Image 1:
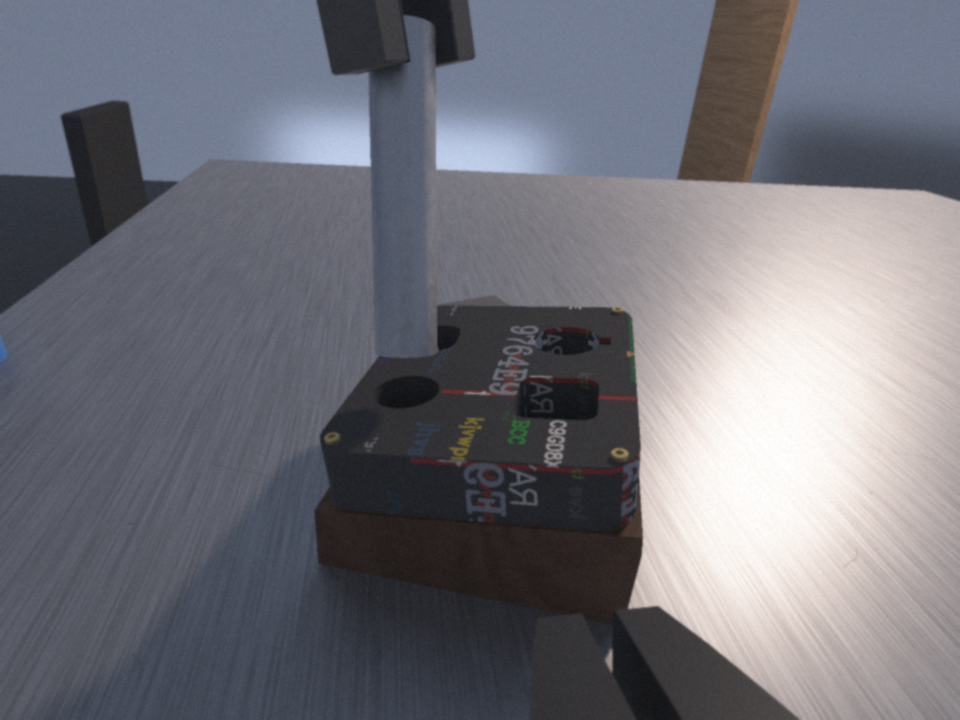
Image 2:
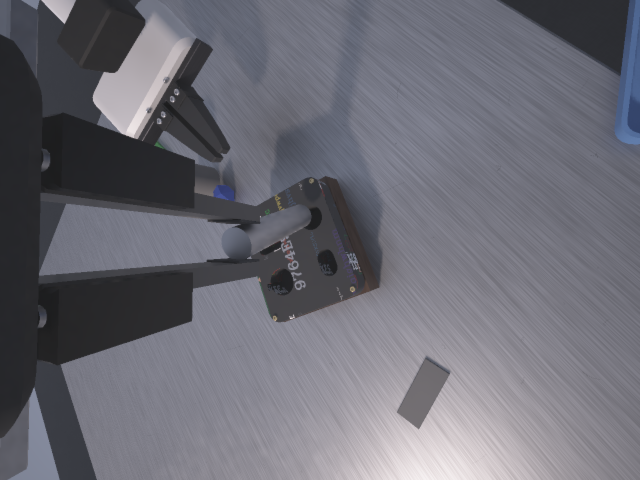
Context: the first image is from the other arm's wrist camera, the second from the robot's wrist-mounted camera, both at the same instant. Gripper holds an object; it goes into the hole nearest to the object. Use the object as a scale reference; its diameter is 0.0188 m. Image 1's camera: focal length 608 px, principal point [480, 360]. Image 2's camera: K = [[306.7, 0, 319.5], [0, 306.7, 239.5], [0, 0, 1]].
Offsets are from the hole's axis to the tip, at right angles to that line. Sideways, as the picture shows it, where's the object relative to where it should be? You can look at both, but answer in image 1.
Too far right
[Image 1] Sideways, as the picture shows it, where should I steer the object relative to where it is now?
Further left
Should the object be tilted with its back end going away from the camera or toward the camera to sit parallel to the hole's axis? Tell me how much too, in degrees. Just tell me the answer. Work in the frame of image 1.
toward, 15 degrees
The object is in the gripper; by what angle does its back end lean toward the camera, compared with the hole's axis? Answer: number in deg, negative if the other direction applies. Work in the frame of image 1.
-15
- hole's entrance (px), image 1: [406, 391]
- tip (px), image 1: [406, 352]
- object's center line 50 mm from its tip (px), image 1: [403, 181]
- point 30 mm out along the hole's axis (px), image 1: [394, 302]
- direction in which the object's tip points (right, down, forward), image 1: [-0.01, 0.98, 0.18]
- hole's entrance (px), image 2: [310, 217]
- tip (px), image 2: [300, 216]
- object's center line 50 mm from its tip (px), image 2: [271, 228]
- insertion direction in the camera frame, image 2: [0.43, 0.03, 0.90]
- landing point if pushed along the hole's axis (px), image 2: [308, 217]
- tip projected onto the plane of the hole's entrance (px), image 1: [411, 393]
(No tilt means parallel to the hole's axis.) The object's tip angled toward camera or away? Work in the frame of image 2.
away
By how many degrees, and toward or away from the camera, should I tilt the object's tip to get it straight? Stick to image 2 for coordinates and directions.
9 degrees, toward the camera.
